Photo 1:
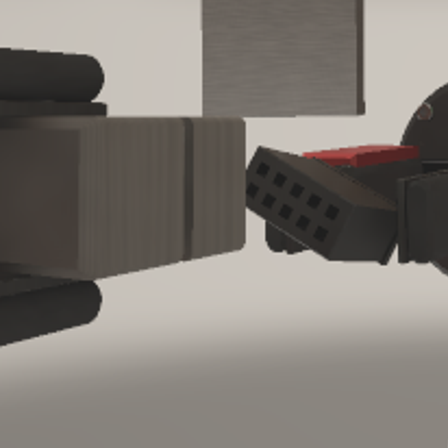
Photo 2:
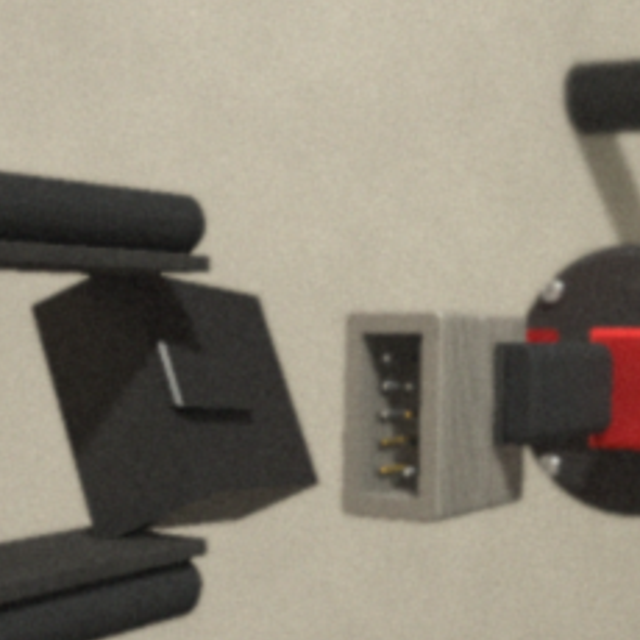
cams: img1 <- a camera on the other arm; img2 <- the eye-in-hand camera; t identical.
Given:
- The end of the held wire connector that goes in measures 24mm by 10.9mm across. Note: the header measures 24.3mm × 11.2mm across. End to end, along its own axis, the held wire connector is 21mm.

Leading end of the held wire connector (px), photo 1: (291, 201)
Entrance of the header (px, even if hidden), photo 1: (162, 180)
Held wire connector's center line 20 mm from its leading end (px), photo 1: (348, 209)
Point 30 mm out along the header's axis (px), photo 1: (300, 168)
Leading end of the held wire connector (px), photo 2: (250, 406)
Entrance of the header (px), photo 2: (389, 414)
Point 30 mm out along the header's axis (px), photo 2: (222, 430)
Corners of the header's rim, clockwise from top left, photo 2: (361, 332), (422, 333), (418, 499), (357, 495)
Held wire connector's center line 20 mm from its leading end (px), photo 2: (120, 400)
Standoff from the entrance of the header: 31 mm
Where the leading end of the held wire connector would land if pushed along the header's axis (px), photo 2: (422, 394)
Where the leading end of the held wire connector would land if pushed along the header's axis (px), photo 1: (145, 221)
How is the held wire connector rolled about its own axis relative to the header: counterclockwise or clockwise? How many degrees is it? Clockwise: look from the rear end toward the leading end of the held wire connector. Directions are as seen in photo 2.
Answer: Counterclockwise, 25°
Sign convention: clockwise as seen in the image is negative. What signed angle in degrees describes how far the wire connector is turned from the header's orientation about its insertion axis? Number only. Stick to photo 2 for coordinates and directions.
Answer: 25
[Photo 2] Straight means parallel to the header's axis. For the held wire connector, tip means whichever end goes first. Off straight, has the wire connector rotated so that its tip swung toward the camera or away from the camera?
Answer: Away from the camera
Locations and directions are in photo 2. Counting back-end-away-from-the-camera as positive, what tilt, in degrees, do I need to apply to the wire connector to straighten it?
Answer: 11 degrees
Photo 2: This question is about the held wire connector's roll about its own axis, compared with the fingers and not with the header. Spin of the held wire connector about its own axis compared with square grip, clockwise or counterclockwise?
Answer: Counterclockwise
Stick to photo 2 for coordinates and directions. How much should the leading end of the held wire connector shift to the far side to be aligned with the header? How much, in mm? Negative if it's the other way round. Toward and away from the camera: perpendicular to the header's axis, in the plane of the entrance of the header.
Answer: +6
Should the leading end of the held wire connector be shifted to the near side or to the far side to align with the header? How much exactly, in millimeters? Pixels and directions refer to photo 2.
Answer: Far side, 6 mm
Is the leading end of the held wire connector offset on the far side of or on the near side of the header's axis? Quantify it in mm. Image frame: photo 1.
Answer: Far side, 4 mm
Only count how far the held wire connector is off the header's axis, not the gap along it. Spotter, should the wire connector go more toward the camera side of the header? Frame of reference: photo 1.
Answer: Yes
